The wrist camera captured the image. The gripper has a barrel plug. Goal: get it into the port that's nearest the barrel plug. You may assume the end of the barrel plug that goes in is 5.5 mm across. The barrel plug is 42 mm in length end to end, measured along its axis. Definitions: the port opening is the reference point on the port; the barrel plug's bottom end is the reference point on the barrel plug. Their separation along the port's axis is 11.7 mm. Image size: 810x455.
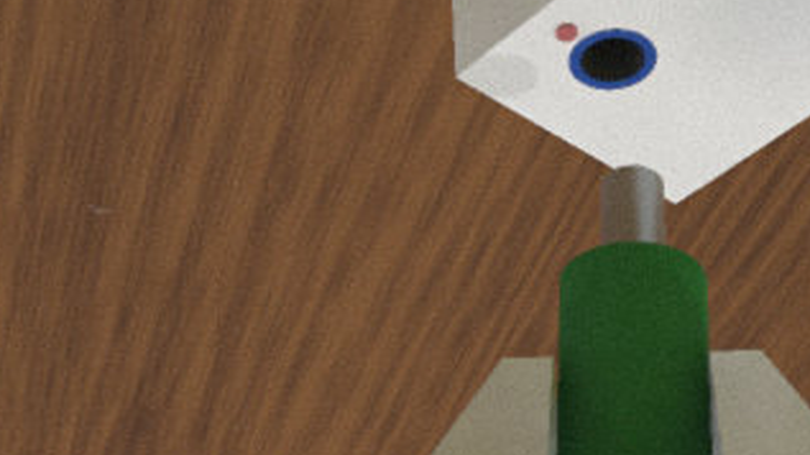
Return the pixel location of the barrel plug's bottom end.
(632, 177)

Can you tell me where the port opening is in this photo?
(612, 59)

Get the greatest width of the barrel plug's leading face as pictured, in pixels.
44 px

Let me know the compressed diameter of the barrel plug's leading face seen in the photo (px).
26 px

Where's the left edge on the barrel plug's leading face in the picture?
(610, 178)

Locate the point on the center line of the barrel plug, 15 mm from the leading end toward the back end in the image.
(633, 323)

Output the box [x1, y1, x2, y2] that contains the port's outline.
[580, 36, 645, 82]

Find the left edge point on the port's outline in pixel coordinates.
(579, 63)

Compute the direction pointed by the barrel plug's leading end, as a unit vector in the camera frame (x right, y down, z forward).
[0.01, -0.85, 0.52]

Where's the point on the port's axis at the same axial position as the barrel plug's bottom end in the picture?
(623, 161)

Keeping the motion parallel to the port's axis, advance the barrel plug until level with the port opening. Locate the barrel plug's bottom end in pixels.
(621, 75)

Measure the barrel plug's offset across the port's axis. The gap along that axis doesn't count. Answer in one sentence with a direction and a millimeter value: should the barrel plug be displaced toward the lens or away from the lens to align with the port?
It should be displaced 2 mm toward the lens.

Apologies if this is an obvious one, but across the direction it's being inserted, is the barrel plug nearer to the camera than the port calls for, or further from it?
further

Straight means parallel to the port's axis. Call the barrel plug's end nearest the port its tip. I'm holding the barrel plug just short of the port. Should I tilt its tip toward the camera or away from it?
Away from the camera.

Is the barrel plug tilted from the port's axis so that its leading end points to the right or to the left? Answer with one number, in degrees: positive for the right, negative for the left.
5

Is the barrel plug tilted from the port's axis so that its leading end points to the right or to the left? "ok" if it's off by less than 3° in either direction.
Right

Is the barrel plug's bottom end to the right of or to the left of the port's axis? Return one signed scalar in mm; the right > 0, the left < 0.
1

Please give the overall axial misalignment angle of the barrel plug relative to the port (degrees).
5°
